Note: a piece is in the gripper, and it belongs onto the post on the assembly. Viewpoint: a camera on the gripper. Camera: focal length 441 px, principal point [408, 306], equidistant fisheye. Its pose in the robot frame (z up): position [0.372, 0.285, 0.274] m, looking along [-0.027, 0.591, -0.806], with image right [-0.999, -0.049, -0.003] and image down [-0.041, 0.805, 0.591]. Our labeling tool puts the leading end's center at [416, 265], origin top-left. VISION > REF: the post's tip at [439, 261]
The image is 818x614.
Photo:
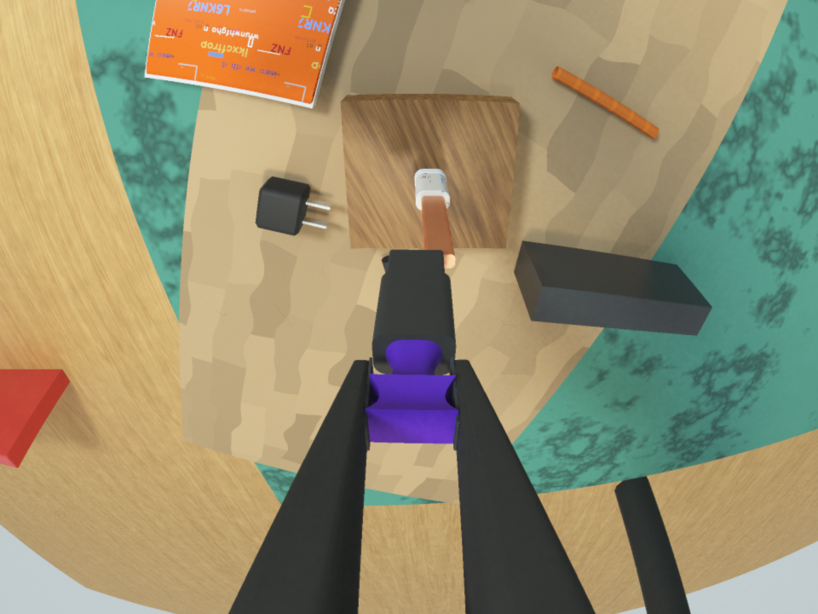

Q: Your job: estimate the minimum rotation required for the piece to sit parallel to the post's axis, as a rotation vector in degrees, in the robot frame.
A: [1, -1, 0]
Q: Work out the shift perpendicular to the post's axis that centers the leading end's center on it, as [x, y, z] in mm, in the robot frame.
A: [-8.4, -1.7, 0.0]
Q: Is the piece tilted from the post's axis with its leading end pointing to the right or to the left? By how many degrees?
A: right, 1°
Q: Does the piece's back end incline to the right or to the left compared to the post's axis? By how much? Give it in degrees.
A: left, 1°
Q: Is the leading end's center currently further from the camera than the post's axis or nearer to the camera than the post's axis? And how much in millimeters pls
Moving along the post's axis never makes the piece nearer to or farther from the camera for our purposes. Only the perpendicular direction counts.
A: further, 0.6 mm
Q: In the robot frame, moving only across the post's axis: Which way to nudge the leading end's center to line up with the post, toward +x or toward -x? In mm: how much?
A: -x, 8.4 mm
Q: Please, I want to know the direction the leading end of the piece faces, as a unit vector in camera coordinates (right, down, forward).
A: [0.03, -0.60, 0.80]
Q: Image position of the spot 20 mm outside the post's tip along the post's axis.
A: [443, 292]
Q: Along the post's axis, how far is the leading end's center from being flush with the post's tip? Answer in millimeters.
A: 1.0 mm
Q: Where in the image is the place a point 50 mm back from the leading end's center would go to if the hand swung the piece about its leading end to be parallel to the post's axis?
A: [418, 360]
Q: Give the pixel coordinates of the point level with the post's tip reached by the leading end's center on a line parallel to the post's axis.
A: [416, 264]
